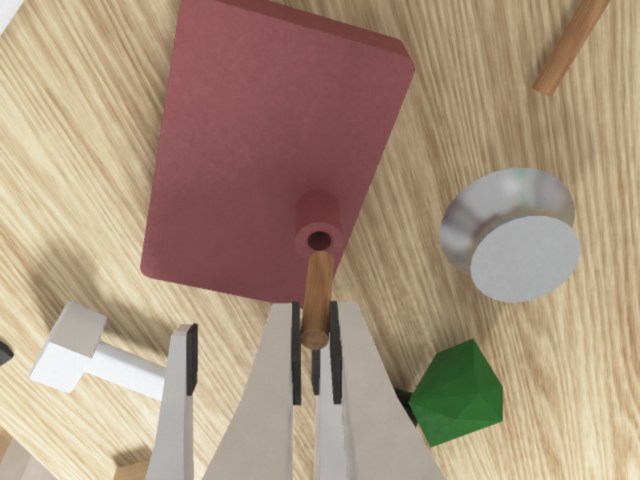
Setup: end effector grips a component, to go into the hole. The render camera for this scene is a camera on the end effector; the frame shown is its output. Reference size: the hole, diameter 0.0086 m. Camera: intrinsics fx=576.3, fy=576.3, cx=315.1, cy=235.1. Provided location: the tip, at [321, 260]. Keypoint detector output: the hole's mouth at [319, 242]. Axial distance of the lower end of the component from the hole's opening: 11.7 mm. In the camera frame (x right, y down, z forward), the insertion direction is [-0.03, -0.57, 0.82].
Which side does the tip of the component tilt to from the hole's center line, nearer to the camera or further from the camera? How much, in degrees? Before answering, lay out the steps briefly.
Tip at [321, 260]
30 mm back along its center line: [315, 321]
If it were straight, that would be at [324, 320]
The difference has a component of 0.1 px nearer to the camera
At about 2.47 px/mm, that's 0.1 / 2.47 = 0.0 mm
Its tail end leans asin(0.0 / 30) = 0° that way
So: 0°
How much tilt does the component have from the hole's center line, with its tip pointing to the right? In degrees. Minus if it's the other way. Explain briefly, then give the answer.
Tip at [321, 260]
30 mm back along its center line: [315, 321]
If it were straight, that would be at [324, 320]
The difference has a component of 9.0 px to the left
At about 3.33 px/mm, that's 9.0 / 3.33 = 2.7 mm
Its tail end leans asin(2.7 / 30) = 5° that way, so its tip points to the right
So: 5
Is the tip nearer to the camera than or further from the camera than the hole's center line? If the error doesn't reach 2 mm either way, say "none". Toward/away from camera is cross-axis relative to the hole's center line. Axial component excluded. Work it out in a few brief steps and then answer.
Tip at [321, 260], hole at [319, 242]
Gap along the axis ≈ 11.7 mm
Pushed straight in, it lands at [320, 241]
Its miss has a component of 1.4 px nearer to the camera
Scale that way ≈ 2.27 px/mm
Offset = 1.4 / 2.27 = 0.6 mm
So: none
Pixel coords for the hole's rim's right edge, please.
[331, 242]
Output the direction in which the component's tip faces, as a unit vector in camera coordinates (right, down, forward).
[0.06, -0.57, 0.82]
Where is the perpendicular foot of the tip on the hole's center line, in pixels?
[320, 262]
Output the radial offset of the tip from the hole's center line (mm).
0.7 mm
